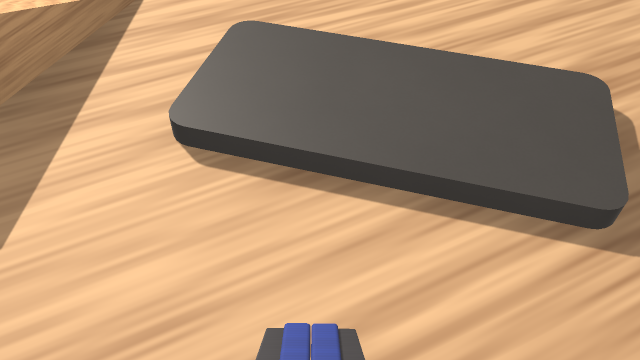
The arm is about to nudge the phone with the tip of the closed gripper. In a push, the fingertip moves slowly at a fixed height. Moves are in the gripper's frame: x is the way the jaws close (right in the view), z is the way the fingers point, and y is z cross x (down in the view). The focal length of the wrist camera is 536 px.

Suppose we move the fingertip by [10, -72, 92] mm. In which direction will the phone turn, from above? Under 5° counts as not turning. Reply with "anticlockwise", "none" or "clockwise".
clockwise
